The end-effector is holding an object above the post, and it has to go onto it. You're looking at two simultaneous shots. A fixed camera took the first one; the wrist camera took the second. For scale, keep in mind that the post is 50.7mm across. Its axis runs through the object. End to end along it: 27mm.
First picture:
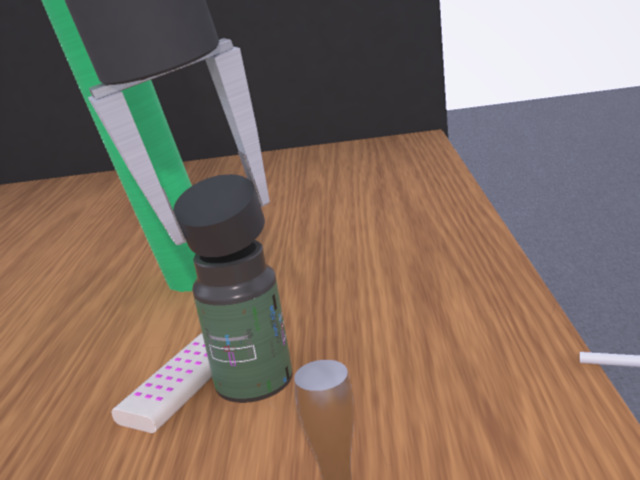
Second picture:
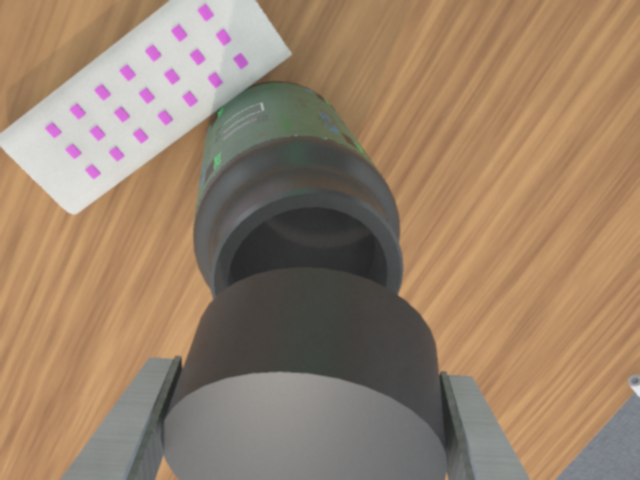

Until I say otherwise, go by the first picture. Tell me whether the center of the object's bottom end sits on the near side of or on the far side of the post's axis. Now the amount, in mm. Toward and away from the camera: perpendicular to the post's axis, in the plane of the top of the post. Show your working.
The first picture: leading end at (226, 229), post at (227, 251)
The second picture: leading end at (315, 357), post at (309, 281)
Let g be the gap along the axis, d the offset away from the first picture's camera, and s the offset to the right in the first picture
s ≈ 1.7 mm
In the first picture it looks 14.9 mm out along the axis: 0.93 g + 0.37 d = 14.9
In the second picture it looks 17.7 mm out along the axis: 0.51 g - 0.75 d + 0.42 s = 17.7
Solving: g = 19.7 mm, d = -9.3 mm
Answer: 9.3 mm to the near side
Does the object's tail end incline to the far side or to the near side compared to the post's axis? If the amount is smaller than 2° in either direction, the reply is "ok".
Near side
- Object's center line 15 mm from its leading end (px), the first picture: (219, 213)
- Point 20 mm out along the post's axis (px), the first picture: (222, 225)
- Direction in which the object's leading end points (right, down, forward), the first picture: [0.21, 0.74, 0.63]
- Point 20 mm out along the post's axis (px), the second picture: (320, 324)
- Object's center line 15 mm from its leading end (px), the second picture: (308, 411)
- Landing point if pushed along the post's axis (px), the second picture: (305, 311)
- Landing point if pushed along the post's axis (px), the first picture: (231, 255)
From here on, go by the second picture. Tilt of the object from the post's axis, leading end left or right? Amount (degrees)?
15° right
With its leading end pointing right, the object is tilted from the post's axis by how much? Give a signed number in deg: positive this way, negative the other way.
15
